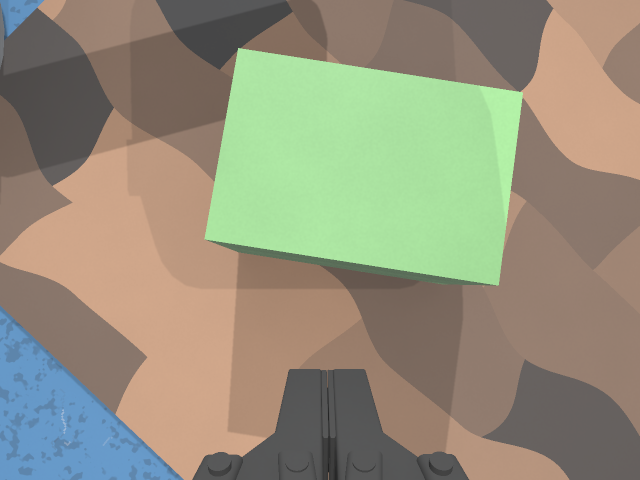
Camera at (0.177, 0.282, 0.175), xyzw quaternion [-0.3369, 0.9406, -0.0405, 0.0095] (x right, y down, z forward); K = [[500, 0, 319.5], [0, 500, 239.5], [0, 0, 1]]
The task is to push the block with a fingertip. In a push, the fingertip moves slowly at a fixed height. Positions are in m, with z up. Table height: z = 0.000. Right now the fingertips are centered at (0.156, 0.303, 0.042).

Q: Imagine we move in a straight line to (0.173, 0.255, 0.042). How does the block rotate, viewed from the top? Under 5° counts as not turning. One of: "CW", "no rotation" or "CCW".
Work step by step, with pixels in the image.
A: The push goes from (326, 394) to (391, 212).
In the image, it goes mostly up.
The center of mass is at (356, 185). Projected to the push's height, it's at (361, 175).
The push's line passes right of the center of mass.
Pushing up, right of the center of mass, turns it counterclockwise.
Answer: CCW

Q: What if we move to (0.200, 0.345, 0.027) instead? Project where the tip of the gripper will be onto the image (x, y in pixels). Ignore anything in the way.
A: (113, 397)

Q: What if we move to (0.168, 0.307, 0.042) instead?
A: (280, 376)

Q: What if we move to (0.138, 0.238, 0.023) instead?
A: (505, 250)

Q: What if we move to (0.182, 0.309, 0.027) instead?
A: (241, 341)

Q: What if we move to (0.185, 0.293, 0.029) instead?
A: (269, 291)
